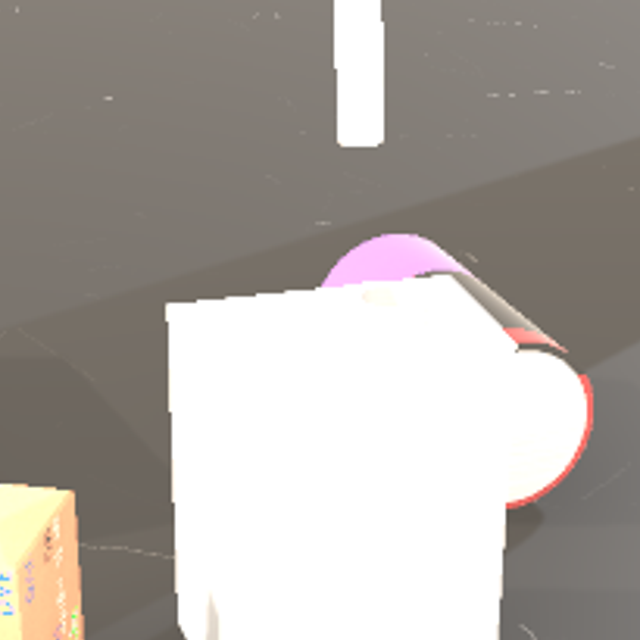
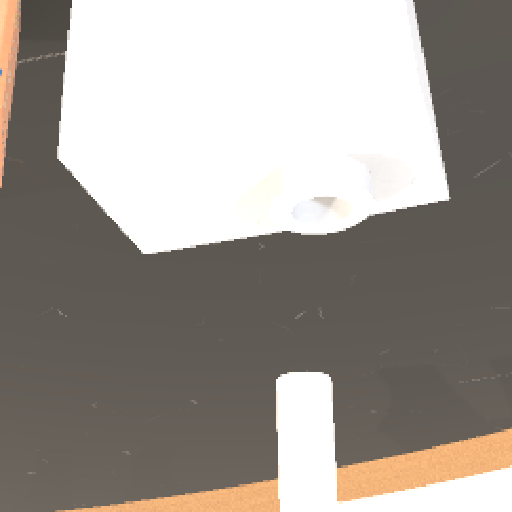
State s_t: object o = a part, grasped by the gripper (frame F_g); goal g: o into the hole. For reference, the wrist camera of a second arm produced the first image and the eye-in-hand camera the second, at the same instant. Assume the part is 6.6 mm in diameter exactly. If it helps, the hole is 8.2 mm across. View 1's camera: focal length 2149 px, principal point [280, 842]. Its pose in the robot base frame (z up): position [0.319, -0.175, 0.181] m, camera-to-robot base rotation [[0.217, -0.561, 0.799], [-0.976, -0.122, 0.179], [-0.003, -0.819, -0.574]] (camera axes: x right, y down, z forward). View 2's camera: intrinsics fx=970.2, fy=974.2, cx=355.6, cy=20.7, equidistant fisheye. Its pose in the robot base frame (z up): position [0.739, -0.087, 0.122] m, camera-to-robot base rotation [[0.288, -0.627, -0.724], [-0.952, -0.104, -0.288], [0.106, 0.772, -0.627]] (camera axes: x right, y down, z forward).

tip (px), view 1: [361, 139]
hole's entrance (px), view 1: [387, 296]
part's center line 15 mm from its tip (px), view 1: [358, 33]
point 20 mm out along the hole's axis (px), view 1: [390, 164]
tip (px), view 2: [303, 380]
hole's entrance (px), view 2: [321, 211]
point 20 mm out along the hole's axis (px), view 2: [336, 352]
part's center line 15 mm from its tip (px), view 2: [308, 500]
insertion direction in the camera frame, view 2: [-0.11, -0.77, 0.63]
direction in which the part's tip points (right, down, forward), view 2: [-0.06, -0.77, 0.63]
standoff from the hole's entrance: 23.5 mm
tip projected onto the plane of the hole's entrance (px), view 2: [289, 211]
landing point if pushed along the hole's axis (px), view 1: [358, 295]
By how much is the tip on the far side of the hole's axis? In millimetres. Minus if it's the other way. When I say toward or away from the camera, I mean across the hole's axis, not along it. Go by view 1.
0.3
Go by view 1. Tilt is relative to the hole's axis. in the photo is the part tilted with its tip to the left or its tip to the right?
right
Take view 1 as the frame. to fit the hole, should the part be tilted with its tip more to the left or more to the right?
left
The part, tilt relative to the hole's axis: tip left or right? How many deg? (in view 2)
right, 3°
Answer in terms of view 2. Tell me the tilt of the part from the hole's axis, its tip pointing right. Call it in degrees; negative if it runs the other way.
3
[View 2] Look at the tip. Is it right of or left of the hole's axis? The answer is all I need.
left
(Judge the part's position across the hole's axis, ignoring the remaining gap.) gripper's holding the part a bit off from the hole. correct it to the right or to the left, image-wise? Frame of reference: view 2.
to the right
